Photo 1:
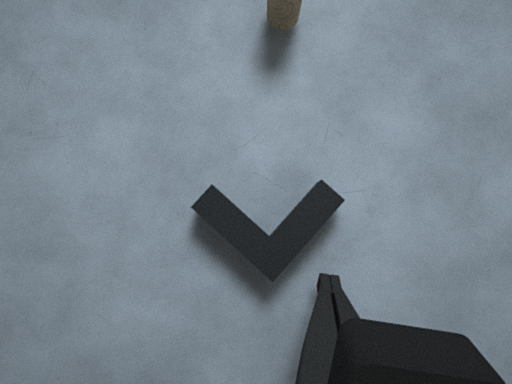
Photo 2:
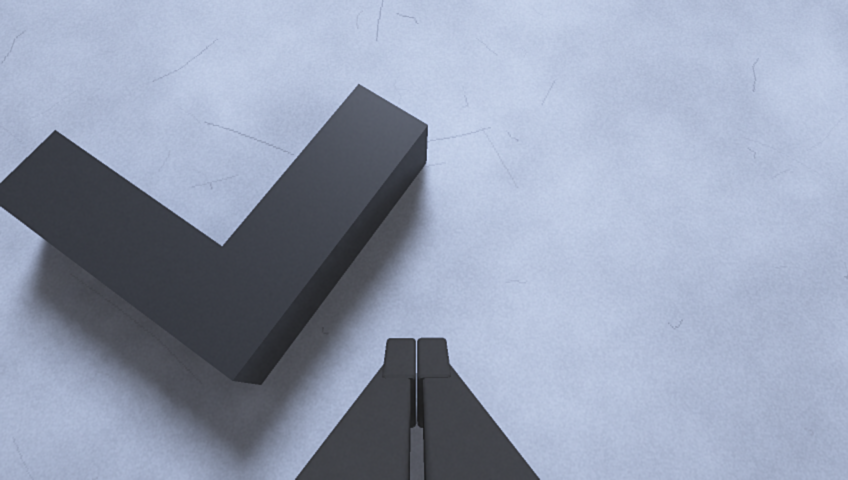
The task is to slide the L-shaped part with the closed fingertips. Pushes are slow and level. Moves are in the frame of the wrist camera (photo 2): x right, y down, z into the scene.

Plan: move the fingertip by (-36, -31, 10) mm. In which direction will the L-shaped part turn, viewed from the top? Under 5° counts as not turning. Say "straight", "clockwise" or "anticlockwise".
anticlockwise
